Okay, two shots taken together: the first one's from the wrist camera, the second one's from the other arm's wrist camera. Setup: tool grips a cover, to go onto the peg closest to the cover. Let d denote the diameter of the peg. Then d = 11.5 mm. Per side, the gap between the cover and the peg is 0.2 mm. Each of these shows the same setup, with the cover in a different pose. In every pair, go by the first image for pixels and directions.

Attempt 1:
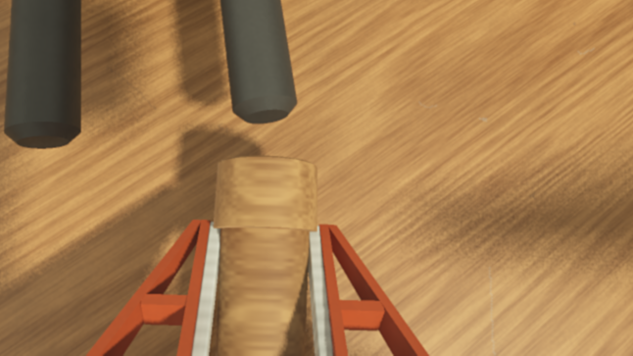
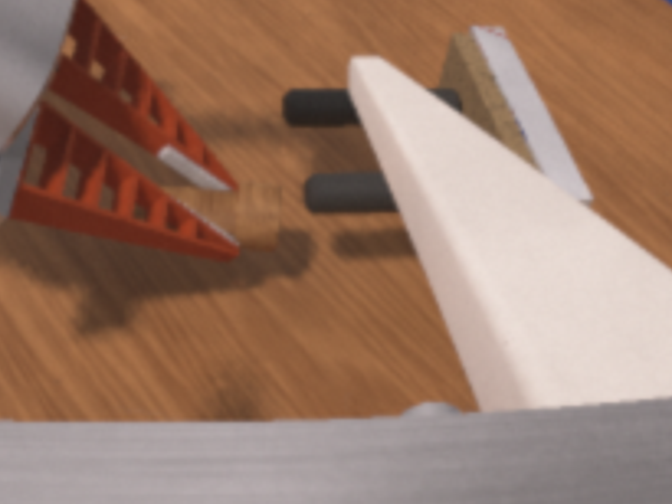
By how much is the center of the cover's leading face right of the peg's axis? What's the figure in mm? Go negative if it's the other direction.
-1
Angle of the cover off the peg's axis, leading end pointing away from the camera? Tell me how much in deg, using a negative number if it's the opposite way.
0
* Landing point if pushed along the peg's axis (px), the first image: x=263, y=132

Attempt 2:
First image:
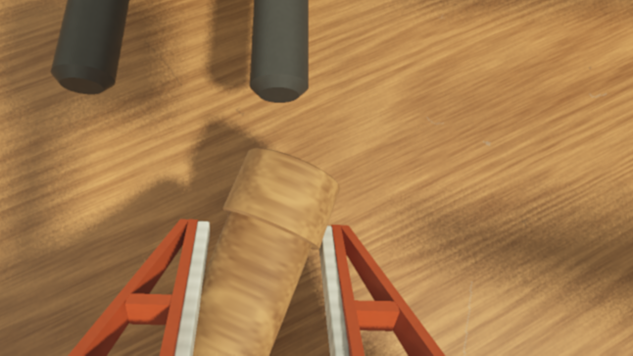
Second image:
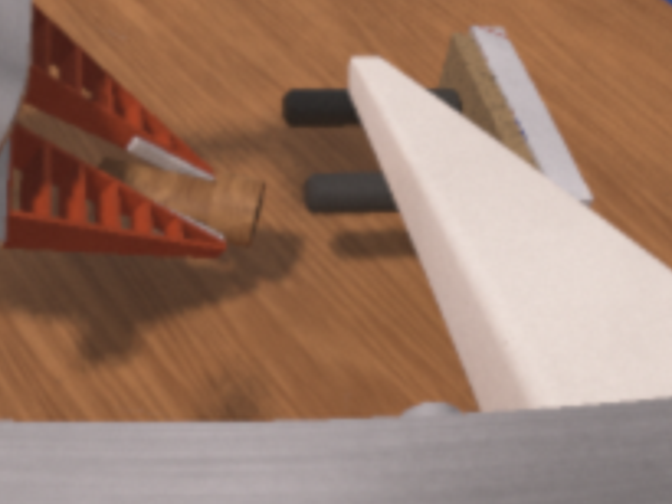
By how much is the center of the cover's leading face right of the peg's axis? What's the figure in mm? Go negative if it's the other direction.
3
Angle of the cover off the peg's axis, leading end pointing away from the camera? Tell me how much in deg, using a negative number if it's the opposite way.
2
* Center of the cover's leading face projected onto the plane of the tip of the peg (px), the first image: x=294, y=104

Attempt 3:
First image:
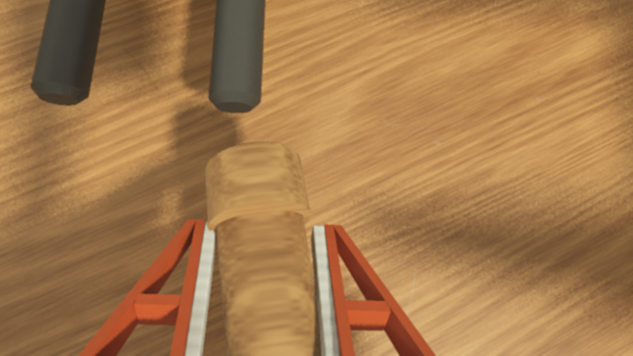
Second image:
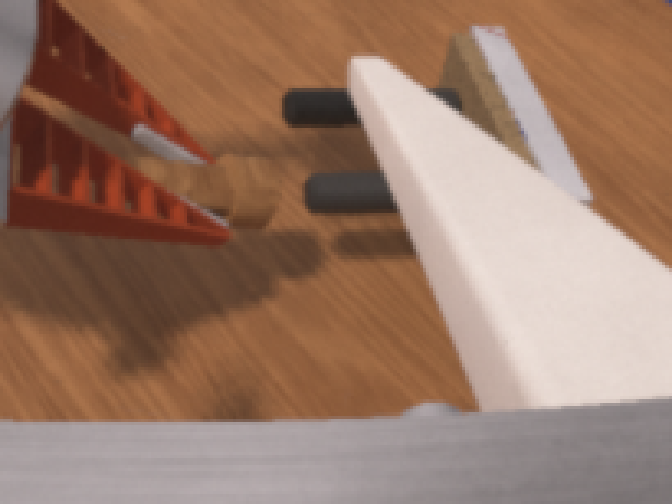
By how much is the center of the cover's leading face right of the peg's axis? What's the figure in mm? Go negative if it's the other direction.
5
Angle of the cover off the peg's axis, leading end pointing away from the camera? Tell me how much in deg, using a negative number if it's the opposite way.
18
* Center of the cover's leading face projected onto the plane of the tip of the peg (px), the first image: x=256, y=101

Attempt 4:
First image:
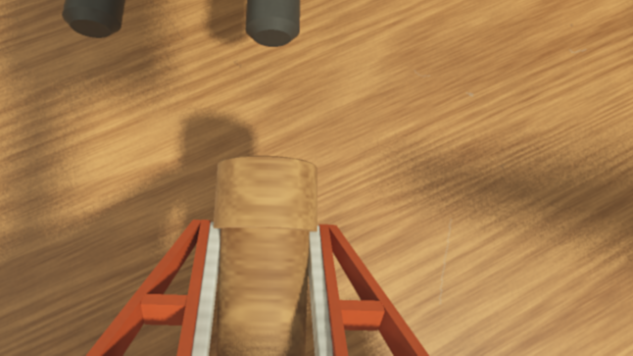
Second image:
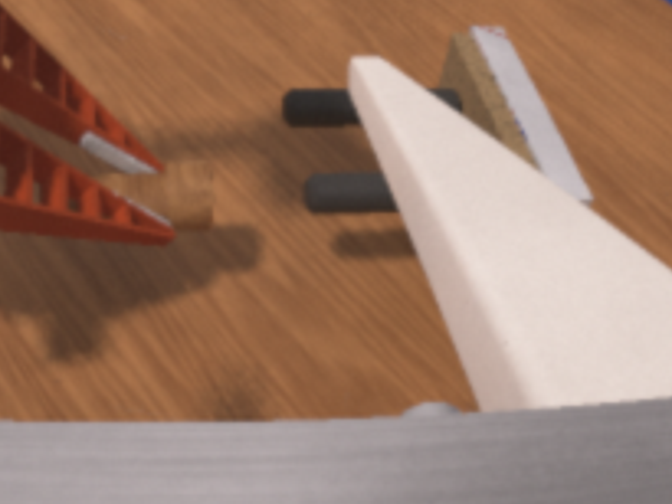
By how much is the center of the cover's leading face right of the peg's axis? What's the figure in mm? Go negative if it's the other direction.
0
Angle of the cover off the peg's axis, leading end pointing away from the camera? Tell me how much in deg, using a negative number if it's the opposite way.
0
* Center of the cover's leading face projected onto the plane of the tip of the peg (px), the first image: x=272, y=38
